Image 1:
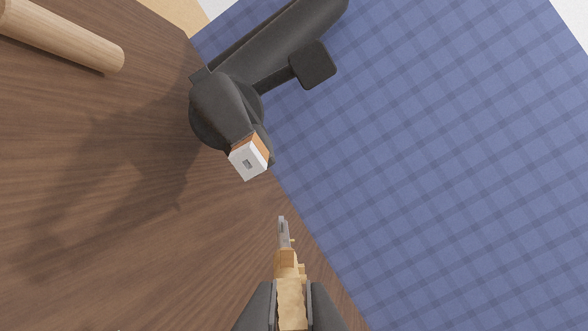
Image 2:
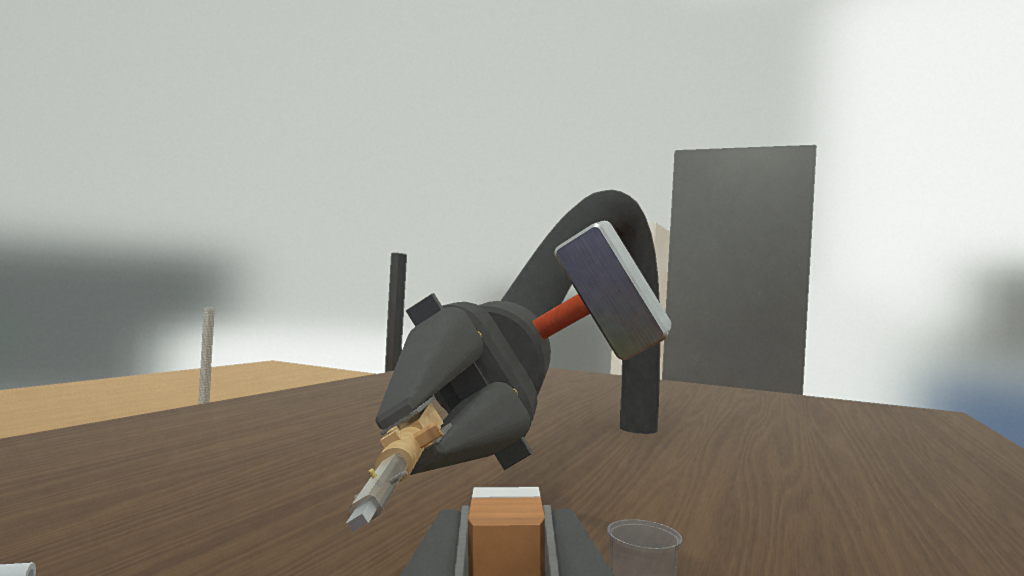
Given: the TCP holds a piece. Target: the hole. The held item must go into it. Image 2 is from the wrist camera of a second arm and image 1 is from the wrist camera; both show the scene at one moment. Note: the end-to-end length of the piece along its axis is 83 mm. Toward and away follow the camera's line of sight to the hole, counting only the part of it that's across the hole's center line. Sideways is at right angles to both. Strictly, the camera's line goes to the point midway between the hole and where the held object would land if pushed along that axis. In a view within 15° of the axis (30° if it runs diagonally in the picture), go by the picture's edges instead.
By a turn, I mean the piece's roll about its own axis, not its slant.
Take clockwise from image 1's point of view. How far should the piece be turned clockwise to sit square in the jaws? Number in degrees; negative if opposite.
0
